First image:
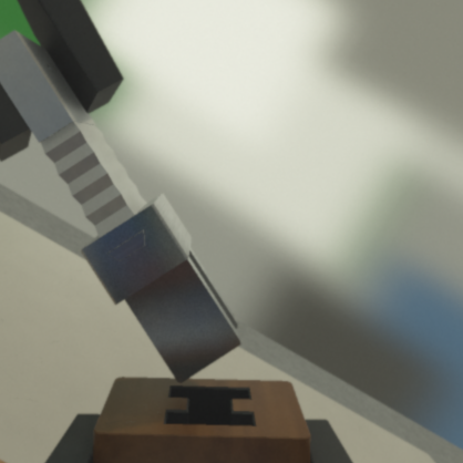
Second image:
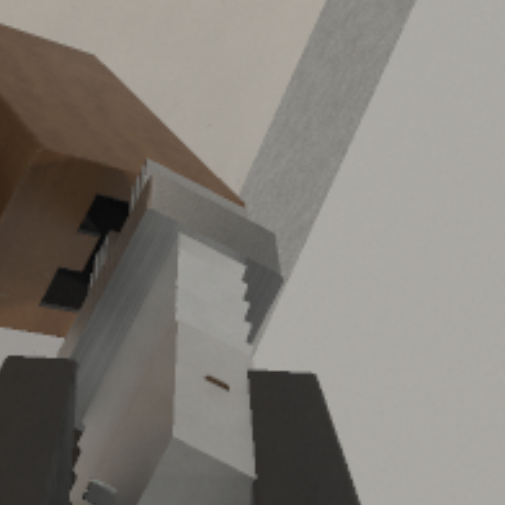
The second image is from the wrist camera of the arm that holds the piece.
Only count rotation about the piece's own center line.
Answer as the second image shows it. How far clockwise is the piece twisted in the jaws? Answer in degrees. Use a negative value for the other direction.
24

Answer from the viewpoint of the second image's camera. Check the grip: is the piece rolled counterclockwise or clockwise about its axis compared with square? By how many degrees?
24° clockwise

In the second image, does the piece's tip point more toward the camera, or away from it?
away
